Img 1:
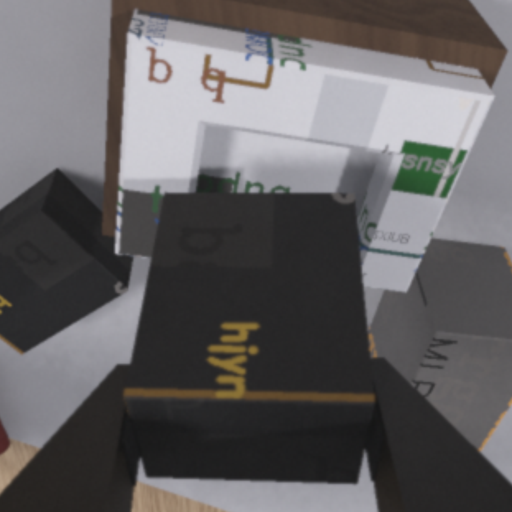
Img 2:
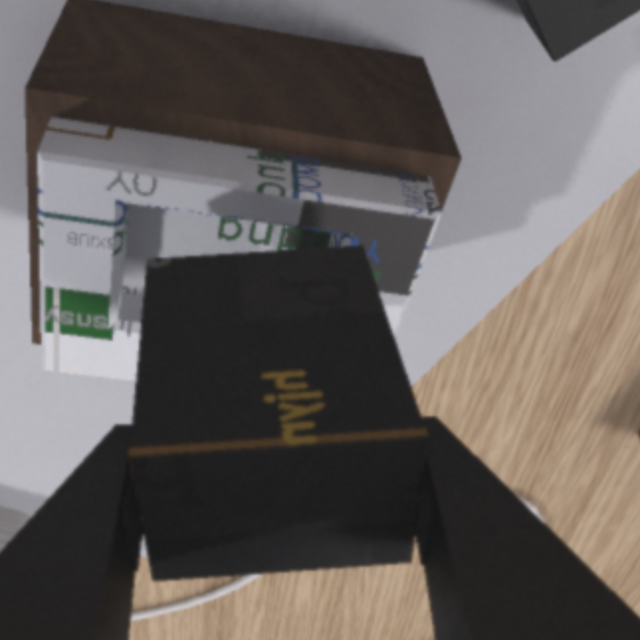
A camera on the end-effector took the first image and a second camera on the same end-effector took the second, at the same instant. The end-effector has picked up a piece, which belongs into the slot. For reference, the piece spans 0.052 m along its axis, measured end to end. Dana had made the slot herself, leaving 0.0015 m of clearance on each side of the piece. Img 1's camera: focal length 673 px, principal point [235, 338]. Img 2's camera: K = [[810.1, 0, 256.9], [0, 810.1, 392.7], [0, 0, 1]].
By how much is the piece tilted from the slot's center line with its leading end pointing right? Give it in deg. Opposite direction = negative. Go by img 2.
-3
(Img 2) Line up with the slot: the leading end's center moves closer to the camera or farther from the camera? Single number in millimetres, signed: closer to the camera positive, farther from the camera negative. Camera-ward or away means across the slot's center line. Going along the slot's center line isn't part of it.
-2
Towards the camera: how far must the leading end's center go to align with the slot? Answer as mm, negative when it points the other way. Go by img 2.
-2
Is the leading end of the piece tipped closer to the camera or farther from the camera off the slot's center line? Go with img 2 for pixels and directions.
Farther
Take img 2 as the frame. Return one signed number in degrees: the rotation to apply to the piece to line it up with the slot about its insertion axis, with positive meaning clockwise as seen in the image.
12
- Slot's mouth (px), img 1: [287, 200]
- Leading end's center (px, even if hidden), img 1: [259, 238]
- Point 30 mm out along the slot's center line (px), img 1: [296, 284]
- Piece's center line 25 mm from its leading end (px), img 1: [255, 324]
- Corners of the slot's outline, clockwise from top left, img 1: [205, 129], [395, 158], [357, 261], [188, 238]
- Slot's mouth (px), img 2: [224, 283]
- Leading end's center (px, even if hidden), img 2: [257, 310]
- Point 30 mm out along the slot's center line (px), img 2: [220, 386]
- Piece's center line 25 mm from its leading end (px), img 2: [267, 393]
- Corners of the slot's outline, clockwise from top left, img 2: [123, 207], [342, 239], [311, 349], [116, 324]
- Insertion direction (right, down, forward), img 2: [0.00, -0.69, 0.72]
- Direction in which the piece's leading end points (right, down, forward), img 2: [-0.06, -0.62, 0.78]
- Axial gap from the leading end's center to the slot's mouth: 12 mm
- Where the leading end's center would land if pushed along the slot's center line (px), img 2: [257, 274]
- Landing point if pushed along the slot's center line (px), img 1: [257, 209]
